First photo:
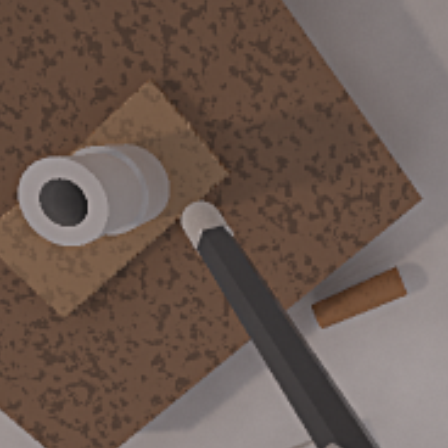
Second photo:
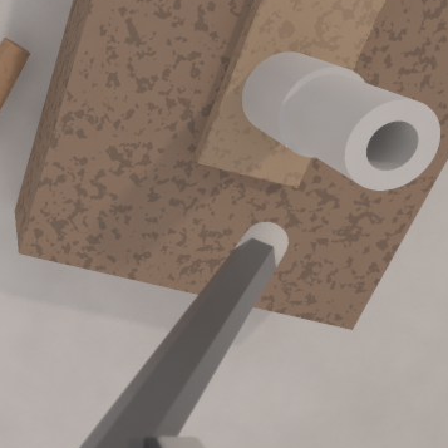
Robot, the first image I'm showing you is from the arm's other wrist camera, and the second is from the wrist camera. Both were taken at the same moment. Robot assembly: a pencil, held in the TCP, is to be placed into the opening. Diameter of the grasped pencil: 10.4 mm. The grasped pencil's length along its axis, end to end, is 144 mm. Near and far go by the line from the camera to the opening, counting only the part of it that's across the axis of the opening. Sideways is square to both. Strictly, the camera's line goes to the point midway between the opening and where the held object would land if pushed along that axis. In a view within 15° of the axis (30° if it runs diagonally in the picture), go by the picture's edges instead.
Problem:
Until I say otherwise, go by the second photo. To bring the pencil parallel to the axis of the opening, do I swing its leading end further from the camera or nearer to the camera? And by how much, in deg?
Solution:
Nearer, 27°
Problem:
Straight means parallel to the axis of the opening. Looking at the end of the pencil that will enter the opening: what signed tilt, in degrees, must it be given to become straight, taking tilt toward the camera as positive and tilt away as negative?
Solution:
27°
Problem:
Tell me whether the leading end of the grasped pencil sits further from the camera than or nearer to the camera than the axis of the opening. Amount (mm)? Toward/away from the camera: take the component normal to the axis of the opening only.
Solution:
Nearer, 15.1 mm
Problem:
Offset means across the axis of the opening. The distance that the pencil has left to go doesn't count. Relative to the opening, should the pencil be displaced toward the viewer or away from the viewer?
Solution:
Away from the viewer
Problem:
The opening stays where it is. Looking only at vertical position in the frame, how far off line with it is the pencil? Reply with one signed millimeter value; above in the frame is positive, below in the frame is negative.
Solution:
-34.9 mm
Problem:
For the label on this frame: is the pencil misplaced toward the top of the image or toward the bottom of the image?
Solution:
Bottom
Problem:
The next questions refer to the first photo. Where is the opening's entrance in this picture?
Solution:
(63, 202)
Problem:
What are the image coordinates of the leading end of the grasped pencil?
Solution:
(199, 218)
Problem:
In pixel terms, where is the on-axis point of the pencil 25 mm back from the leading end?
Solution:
(229, 264)
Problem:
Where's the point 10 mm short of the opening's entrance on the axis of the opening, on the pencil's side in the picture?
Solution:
(50, 206)
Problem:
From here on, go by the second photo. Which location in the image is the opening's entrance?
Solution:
(392, 146)
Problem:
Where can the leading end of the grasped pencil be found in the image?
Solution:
(266, 240)
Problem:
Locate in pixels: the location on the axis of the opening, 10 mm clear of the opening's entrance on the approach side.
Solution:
(413, 156)
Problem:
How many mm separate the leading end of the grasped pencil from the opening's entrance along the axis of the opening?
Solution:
11.0 mm
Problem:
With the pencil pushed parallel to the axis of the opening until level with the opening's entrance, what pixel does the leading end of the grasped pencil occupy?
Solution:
(252, 225)
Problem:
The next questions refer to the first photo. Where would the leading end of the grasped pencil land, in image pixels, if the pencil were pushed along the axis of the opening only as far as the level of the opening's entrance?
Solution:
(206, 214)
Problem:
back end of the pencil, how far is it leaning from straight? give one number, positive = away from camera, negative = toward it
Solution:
-16°
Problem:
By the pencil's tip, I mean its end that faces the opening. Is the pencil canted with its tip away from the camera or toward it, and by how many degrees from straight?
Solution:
Tip away from the camera, 16°
